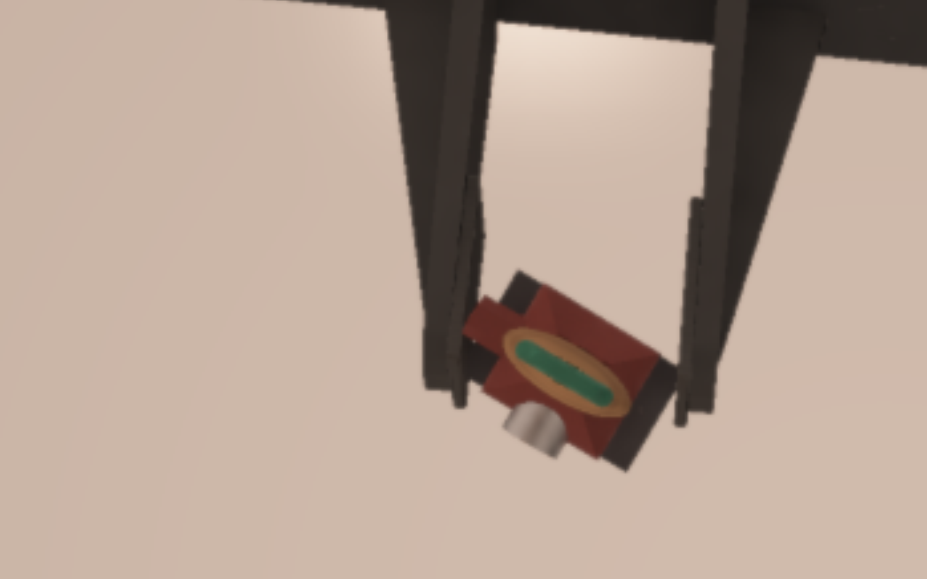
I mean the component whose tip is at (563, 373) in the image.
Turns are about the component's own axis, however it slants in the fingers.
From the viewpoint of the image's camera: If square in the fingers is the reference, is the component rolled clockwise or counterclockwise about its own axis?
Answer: clockwise
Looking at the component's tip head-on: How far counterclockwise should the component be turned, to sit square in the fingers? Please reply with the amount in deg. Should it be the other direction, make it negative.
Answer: +26
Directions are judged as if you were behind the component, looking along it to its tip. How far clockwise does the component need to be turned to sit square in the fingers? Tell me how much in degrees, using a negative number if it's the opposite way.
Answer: +26
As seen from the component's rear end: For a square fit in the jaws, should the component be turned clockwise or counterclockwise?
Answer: clockwise
